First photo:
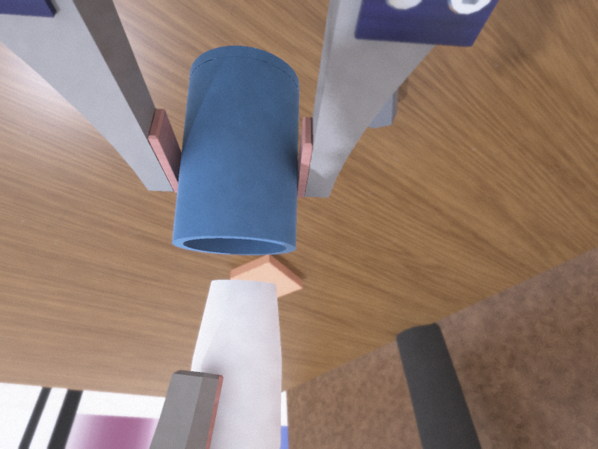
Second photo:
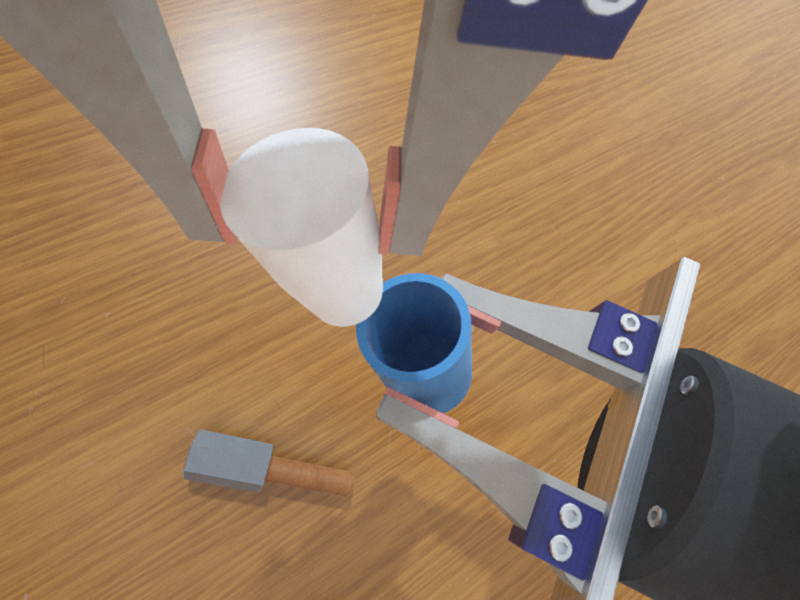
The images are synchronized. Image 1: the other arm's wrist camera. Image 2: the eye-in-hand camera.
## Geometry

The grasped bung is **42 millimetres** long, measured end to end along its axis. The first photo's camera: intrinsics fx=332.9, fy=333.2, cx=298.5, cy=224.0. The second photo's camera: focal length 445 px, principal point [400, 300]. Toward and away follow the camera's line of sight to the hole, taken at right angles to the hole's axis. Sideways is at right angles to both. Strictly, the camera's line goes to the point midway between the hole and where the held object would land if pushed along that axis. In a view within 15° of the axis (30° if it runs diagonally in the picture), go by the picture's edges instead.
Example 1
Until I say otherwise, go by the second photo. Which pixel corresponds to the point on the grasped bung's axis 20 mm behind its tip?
[326, 251]
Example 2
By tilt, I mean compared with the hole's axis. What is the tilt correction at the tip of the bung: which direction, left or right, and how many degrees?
Right, 3°
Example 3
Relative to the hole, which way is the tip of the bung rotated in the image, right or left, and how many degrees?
Left, 3 degrees
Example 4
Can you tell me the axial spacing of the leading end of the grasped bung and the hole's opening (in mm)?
8.1
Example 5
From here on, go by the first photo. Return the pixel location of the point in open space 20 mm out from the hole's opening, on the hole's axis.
[230, 330]
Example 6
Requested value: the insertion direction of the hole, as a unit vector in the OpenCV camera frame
[0.02, -0.98, 0.22]
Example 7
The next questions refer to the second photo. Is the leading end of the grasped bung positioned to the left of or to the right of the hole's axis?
left
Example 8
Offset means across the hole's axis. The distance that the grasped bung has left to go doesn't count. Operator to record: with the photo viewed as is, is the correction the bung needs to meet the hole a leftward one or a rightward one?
Rightward
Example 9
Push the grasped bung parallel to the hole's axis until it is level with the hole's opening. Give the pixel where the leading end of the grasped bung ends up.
[353, 304]
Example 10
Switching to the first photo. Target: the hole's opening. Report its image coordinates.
[236, 247]
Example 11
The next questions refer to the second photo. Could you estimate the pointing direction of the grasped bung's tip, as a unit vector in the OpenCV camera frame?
[0.10, 0.42, 0.90]
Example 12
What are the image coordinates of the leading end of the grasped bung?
[345, 292]
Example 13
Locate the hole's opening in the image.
[412, 324]
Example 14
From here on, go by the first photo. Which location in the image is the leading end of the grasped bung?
[244, 283]
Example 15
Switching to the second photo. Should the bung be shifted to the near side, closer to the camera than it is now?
Yes
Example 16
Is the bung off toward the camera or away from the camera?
away from the camera
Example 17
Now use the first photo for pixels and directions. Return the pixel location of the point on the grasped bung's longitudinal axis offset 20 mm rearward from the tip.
[238, 354]
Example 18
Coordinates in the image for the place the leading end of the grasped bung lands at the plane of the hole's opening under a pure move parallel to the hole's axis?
[245, 256]
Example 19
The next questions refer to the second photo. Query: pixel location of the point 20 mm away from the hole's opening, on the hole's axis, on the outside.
[401, 291]
